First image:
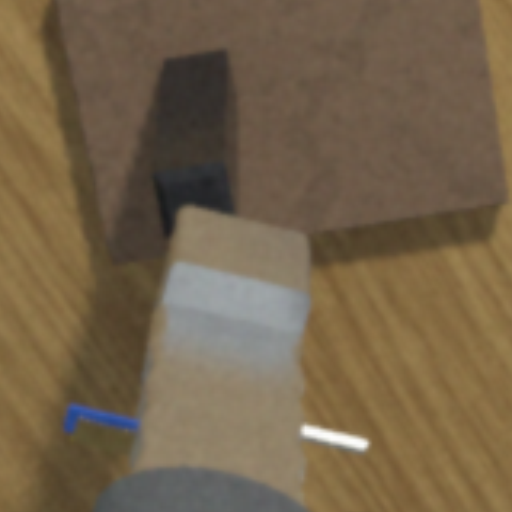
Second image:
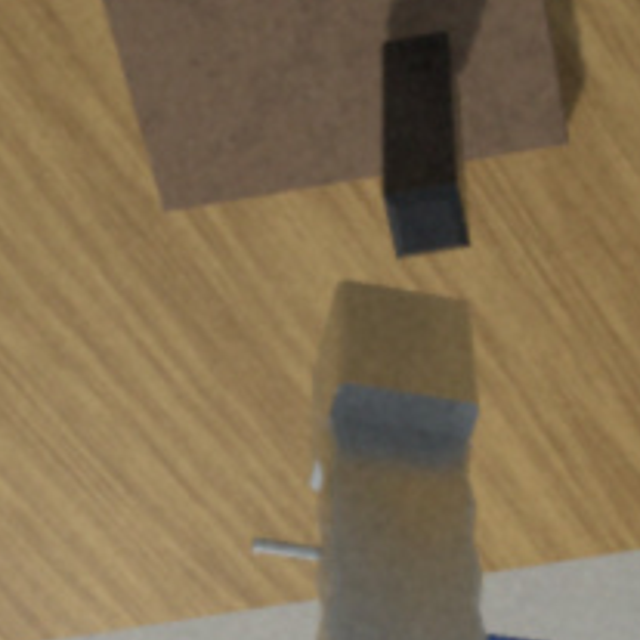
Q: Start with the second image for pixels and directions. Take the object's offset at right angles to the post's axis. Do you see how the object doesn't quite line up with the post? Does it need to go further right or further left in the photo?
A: It needs to go further right.
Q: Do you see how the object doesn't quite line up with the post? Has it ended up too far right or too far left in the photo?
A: It's ended up too far left.
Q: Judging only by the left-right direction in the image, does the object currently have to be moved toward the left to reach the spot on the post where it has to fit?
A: No
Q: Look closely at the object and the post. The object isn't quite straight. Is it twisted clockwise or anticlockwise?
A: clockwise
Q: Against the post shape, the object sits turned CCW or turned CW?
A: CW
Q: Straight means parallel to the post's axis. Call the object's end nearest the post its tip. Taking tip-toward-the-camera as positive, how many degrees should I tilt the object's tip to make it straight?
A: -4 degrees
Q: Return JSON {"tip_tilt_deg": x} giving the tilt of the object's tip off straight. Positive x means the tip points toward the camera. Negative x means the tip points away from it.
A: {"tip_tilt_deg": 4}
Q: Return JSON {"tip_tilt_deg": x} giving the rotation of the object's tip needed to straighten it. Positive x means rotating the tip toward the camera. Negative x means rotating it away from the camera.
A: {"tip_tilt_deg": -4}
